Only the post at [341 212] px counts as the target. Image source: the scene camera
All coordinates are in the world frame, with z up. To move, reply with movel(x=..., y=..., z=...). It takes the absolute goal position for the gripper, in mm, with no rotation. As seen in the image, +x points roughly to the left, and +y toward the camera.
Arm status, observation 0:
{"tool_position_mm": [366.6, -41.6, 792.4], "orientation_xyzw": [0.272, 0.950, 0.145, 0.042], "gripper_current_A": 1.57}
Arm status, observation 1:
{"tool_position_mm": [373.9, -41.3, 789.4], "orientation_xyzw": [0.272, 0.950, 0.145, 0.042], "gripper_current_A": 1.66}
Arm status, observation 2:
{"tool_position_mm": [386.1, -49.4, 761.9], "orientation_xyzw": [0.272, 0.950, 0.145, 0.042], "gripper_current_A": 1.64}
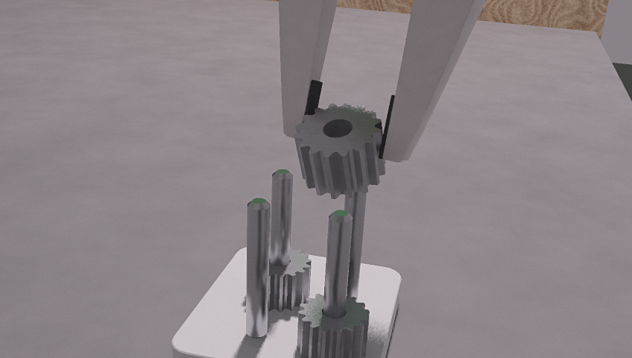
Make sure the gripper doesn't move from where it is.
movel(x=386.1, y=-49.4, z=761.9)

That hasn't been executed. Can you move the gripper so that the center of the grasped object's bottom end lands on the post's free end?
movel(x=384.4, y=-65.8, z=736.5)

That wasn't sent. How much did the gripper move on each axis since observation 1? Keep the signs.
[12.2, -8.1, -27.5]

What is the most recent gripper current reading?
1.64 A
